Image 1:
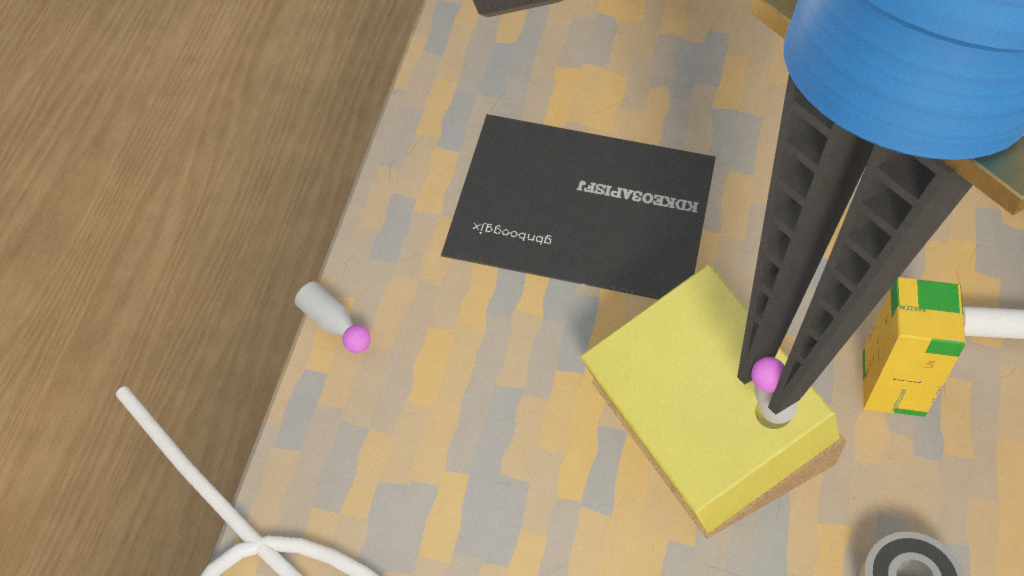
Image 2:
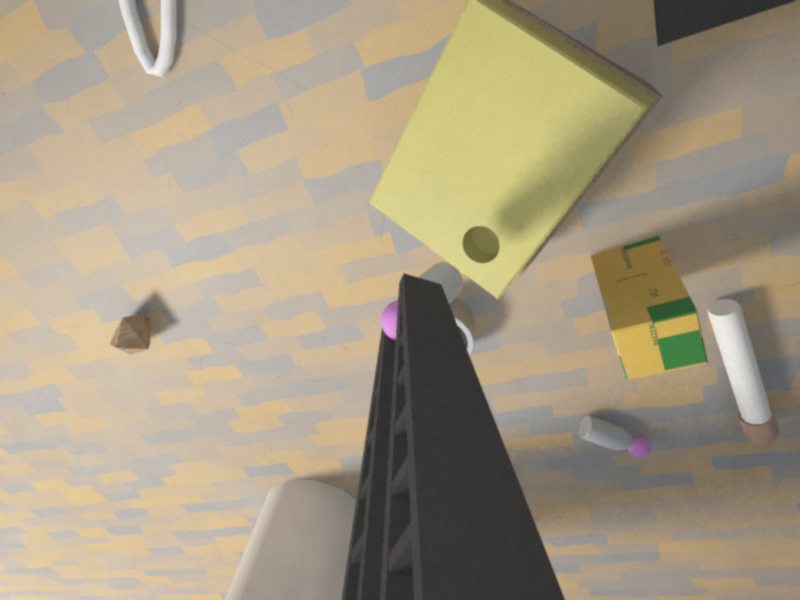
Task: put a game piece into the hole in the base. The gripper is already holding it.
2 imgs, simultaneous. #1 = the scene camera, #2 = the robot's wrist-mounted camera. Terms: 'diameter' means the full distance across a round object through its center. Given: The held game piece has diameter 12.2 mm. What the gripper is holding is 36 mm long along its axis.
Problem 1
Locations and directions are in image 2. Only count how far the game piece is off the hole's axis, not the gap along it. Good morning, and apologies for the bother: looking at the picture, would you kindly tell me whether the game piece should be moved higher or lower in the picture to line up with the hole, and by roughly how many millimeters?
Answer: Higher, by 5.5 mm

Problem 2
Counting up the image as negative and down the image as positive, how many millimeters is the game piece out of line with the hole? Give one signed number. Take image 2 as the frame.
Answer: +5.5 mm

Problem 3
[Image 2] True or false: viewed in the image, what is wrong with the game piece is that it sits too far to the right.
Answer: False

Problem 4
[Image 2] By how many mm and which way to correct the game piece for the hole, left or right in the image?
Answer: 3.8 mm right

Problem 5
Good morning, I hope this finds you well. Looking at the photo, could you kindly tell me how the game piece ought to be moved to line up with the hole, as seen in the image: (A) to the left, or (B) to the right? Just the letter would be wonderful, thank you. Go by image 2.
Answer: B
